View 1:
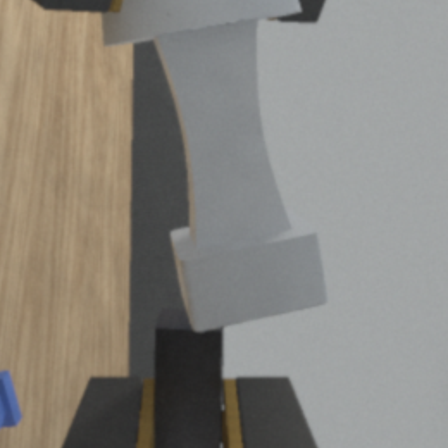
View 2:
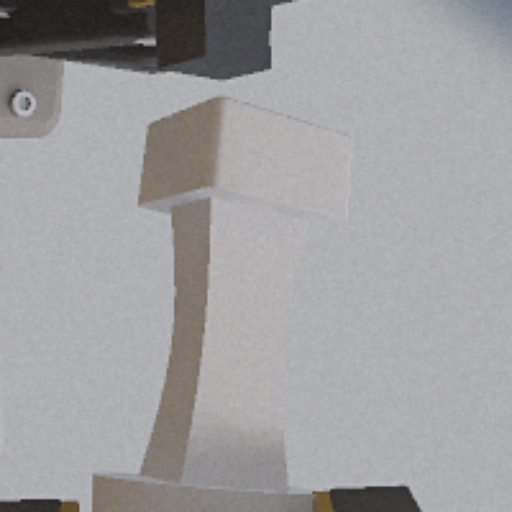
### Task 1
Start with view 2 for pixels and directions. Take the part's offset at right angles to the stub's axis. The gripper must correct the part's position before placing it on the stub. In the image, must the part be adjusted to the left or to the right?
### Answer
To the left

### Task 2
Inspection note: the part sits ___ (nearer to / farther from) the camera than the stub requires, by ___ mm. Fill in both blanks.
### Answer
Farther from, 8.8 mm

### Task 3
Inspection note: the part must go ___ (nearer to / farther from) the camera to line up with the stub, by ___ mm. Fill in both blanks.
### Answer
Nearer to, 8.8 mm

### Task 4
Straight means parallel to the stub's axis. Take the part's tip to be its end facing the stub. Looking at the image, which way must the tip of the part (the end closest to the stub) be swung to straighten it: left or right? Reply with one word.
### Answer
left

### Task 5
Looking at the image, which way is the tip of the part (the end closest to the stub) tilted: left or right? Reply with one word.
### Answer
right

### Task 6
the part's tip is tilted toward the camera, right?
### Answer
no

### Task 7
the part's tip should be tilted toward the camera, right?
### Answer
yes
